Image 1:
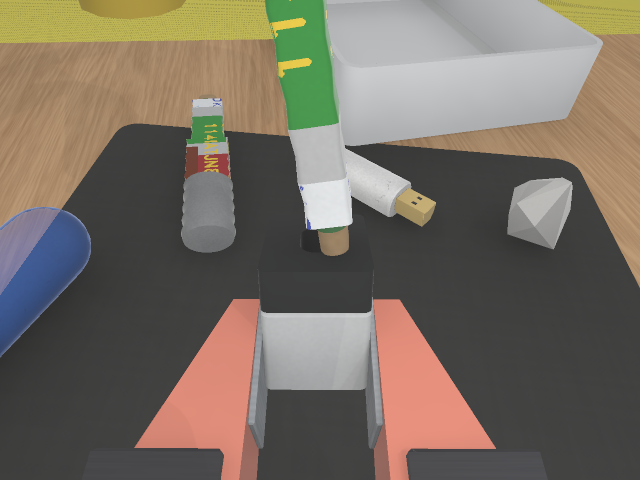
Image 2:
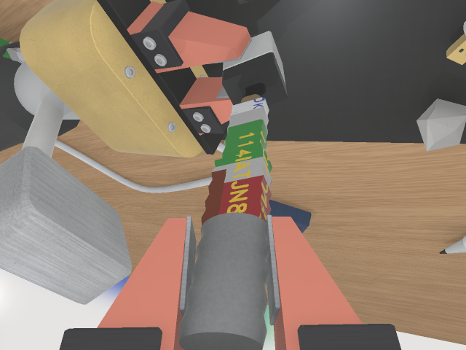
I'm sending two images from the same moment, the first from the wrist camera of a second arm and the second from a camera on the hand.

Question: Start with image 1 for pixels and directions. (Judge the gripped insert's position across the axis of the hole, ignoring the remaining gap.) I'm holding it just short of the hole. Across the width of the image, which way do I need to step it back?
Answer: To the left.
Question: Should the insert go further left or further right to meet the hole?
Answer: left
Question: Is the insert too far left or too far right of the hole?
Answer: right
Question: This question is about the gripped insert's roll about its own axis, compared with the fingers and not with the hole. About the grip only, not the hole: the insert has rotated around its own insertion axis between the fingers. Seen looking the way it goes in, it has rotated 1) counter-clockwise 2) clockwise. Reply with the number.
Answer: 1
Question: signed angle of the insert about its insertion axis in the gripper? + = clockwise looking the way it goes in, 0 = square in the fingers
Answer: -20.5°
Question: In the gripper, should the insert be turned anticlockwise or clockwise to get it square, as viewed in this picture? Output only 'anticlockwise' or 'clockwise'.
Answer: clockwise
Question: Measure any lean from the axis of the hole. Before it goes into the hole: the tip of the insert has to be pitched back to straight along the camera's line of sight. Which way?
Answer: Toward the lens
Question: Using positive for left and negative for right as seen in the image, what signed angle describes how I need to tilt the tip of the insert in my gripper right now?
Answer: 8.6°
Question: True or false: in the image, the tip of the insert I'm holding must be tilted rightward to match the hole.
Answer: False
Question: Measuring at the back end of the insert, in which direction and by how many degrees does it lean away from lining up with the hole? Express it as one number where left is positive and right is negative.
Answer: +8.6°
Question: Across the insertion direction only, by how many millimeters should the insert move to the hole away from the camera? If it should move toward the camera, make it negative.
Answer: +2.8 mm
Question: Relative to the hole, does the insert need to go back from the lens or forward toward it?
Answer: Back from the lens, 2.8 mm.
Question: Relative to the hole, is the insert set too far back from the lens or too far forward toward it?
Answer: Too far forward toward the lens, 2.8 mm.
